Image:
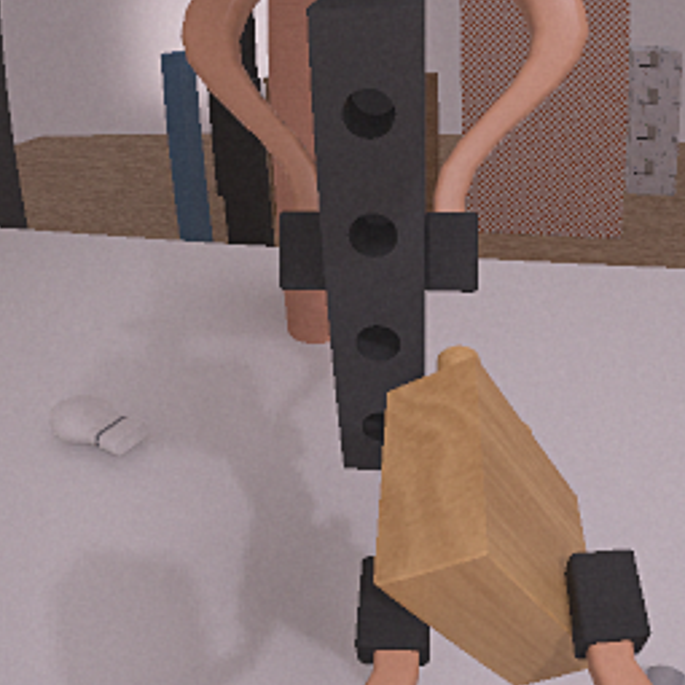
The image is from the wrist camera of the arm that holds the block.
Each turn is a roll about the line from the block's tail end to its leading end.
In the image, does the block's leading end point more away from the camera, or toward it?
Away
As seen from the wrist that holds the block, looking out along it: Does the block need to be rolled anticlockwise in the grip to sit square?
No
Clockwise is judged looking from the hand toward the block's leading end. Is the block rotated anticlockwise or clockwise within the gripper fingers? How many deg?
Anticlockwise, 30°
